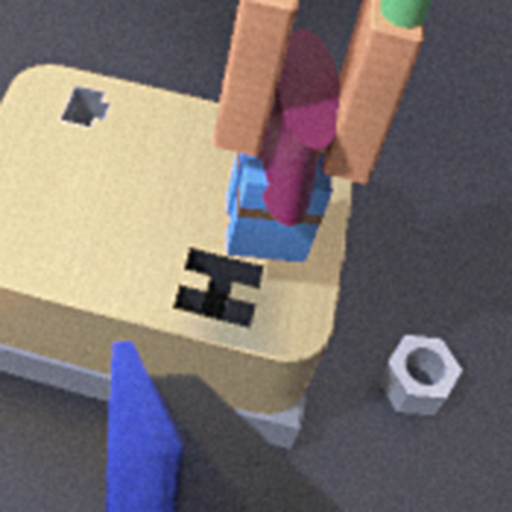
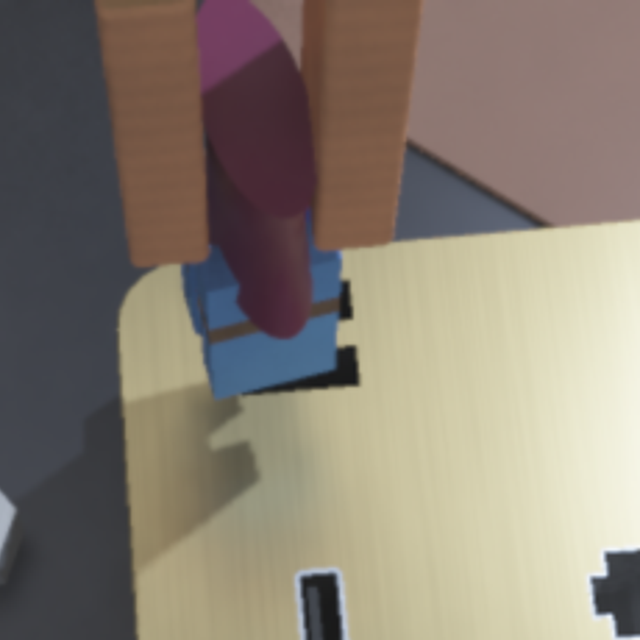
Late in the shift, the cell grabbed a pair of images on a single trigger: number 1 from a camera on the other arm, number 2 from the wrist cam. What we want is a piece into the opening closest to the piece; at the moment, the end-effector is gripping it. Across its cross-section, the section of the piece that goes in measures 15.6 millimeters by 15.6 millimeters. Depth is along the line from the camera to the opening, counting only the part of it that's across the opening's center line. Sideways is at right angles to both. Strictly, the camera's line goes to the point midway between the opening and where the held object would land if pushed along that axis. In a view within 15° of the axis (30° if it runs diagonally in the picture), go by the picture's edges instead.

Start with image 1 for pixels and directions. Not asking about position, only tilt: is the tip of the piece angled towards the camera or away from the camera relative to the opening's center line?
away
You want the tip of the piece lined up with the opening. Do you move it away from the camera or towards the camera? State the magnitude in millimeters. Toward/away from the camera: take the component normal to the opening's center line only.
towards, 7.3 mm
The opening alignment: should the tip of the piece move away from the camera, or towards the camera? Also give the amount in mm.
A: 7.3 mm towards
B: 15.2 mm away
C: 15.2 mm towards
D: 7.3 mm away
A
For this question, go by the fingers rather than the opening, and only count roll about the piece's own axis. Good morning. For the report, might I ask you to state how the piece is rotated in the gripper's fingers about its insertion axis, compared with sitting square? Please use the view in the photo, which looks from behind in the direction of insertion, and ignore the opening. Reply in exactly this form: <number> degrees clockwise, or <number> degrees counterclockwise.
10.6 degrees counterclockwise
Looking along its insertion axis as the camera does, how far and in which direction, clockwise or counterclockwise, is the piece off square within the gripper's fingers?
It's 10.6° counterclockwise off square in the fingers.
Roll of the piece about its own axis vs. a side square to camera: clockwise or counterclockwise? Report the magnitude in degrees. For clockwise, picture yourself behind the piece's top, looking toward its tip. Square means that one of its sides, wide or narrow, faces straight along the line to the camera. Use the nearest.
counterclockwise, 15.5°
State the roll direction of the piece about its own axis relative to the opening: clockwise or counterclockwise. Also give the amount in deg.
counterclockwise, 10.6°
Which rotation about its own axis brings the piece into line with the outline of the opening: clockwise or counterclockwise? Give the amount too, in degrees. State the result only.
clockwise, 10.6°
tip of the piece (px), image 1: (264, 228)
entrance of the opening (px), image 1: (219, 286)
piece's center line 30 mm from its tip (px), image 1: (297, 124)
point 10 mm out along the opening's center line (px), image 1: (228, 256)
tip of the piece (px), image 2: (258, 335)
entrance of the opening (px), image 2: (296, 337)
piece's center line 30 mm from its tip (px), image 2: (255, 170)
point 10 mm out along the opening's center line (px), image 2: (298, 294)
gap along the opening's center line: 12.8 mm
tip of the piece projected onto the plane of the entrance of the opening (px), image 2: (258, 387)
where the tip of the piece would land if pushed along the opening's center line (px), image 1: (252, 267)
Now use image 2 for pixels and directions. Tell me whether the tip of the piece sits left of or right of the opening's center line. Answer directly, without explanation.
left
